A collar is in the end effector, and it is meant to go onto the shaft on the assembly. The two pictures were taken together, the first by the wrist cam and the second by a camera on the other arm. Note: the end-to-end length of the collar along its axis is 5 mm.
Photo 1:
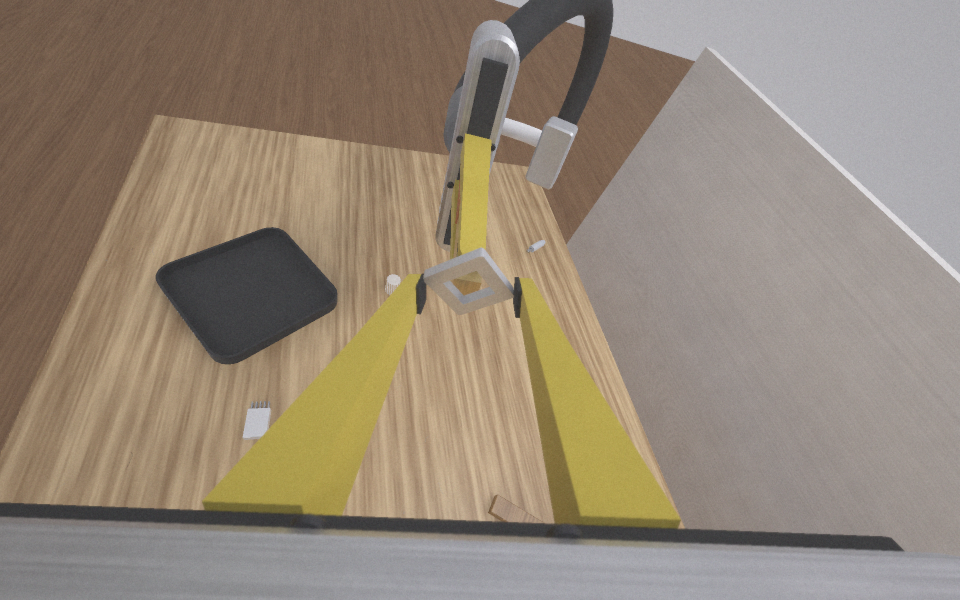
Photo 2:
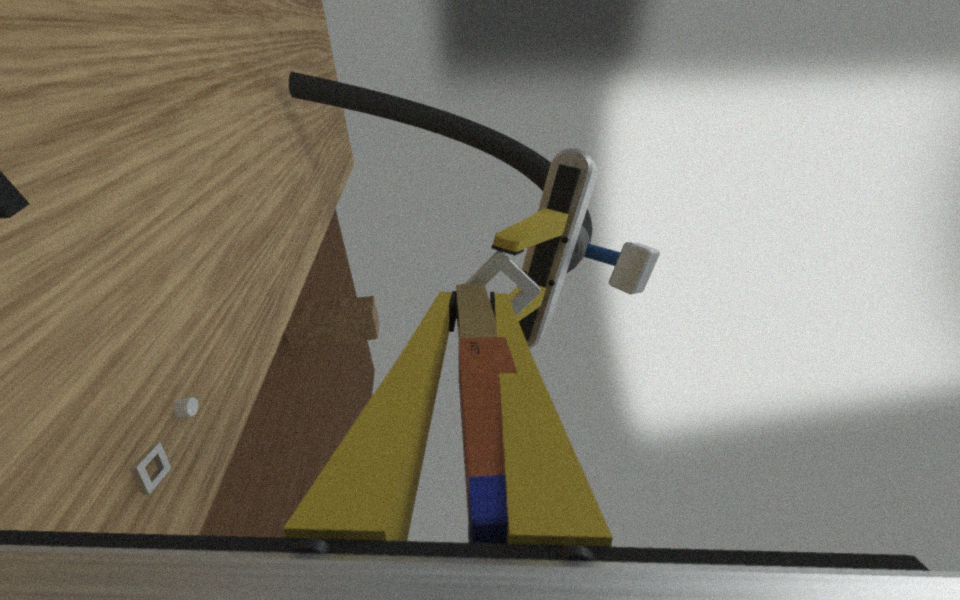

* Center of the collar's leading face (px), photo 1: [470, 279]
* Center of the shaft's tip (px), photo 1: [465, 289]
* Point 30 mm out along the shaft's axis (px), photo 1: [461, 343]
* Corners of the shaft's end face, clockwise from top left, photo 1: [454, 278], [481, 283], [475, 300], [449, 295]
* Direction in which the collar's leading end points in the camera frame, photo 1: [0.03, -0.78, 0.63]
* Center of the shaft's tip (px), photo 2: [470, 297]
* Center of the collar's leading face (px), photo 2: [500, 293]
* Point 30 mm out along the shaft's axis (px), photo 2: [466, 277]
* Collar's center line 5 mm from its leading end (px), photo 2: [498, 289]
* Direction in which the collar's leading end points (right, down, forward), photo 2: [0.10, 0.35, -0.93]
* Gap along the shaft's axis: 6.9 mm
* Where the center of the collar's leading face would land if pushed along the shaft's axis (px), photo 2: [502, 298]
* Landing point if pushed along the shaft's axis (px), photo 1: [470, 267]
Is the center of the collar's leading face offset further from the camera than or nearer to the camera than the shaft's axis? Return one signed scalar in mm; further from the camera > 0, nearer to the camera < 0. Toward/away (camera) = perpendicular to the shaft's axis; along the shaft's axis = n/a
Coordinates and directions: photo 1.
-14.7
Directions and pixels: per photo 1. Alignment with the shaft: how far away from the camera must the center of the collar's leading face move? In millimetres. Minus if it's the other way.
14.7
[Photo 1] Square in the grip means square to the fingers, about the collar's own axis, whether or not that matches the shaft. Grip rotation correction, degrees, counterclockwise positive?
-31.0°
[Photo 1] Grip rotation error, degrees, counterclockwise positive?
+31.0°
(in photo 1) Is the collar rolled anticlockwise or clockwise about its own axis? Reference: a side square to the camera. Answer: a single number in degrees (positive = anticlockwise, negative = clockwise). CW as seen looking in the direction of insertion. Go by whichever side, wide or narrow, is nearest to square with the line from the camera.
33.0
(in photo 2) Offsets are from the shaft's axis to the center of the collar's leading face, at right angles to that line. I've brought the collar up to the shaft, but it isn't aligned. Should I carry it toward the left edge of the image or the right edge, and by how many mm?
The left edge, 14.0 mm
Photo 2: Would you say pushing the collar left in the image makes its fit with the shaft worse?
No
